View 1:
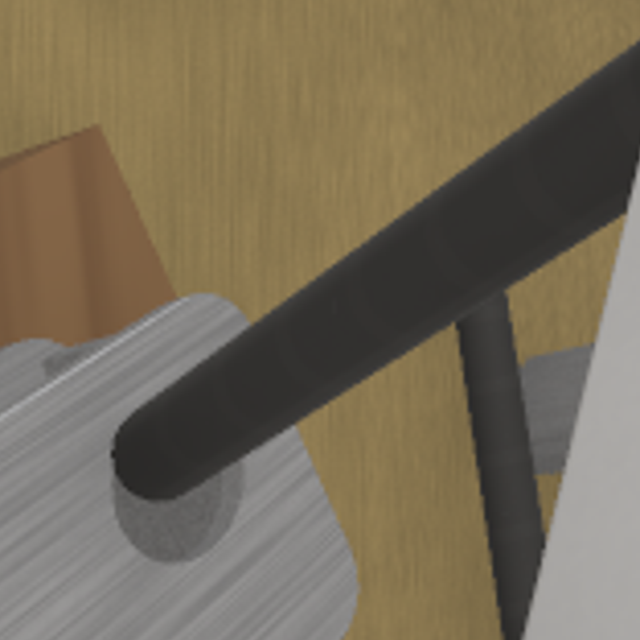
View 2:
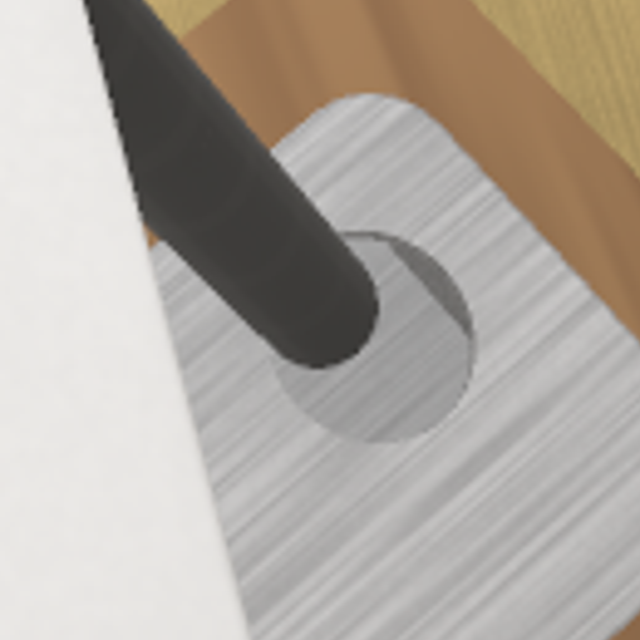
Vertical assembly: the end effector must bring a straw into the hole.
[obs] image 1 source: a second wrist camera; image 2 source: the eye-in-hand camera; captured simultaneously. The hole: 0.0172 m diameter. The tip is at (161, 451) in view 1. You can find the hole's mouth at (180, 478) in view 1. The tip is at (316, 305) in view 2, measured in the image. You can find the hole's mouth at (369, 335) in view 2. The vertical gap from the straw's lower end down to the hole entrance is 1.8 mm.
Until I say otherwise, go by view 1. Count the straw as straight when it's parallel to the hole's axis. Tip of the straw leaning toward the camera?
No

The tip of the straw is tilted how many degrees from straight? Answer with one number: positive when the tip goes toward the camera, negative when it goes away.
-15°

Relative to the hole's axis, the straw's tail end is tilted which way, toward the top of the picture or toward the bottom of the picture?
up

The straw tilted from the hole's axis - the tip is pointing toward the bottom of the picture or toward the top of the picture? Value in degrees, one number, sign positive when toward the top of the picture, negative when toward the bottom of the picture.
-11

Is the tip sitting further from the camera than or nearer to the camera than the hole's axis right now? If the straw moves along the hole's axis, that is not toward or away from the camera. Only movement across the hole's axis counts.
nearer

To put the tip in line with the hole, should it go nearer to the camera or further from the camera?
further

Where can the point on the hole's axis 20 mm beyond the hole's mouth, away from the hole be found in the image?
(313, 451)

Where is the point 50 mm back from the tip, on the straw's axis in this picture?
(398, 289)

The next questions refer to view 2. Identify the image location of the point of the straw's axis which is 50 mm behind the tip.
(129, 101)

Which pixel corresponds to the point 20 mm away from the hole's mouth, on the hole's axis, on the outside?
(388, 294)

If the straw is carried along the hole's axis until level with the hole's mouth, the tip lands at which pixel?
(315, 308)

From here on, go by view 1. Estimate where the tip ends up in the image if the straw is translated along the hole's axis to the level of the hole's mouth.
(150, 454)
